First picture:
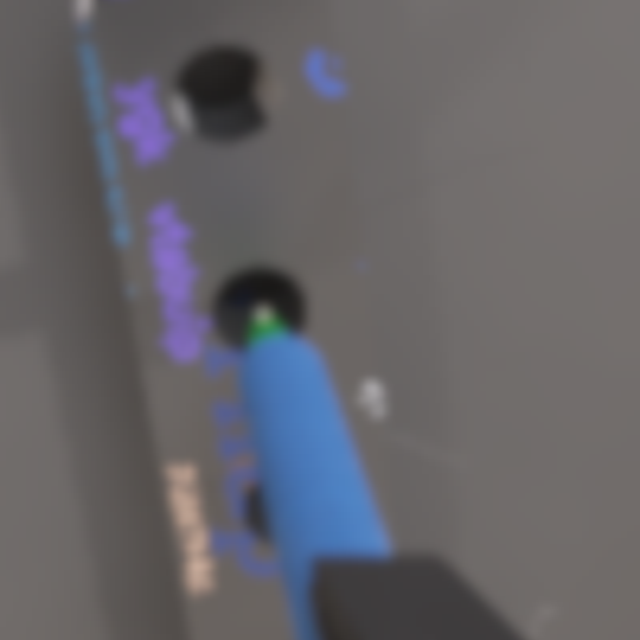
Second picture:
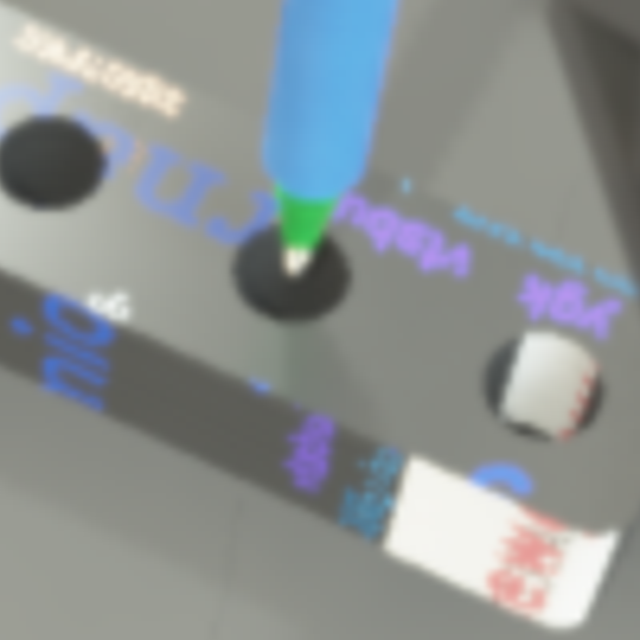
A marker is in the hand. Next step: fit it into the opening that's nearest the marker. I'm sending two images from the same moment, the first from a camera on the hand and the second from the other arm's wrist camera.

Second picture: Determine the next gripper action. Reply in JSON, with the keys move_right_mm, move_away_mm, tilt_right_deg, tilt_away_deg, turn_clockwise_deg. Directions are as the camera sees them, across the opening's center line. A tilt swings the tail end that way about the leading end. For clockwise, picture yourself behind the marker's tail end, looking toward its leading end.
{"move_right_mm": -0.3, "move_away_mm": 0.1, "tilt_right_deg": 0, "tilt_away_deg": 0, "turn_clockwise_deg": 0}
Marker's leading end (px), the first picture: [260, 313]
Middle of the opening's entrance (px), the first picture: [259, 312]
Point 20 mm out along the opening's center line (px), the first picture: [275, 365]
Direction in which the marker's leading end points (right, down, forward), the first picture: [0.00, -0.54, 0.84]
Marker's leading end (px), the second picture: [294, 267]
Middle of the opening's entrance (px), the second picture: [291, 272]
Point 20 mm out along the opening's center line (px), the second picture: [307, 177]
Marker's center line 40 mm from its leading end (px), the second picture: [328, 65]
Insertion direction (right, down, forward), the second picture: [-0.02, 0.45, 0.89]
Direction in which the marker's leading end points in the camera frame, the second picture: [-0.02, 0.45, 0.89]
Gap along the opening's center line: 1.4 mm
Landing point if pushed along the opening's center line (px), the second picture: [293, 274]
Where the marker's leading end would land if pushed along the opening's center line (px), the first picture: [259, 310]

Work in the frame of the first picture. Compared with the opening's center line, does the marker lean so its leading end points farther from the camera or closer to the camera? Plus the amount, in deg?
0°
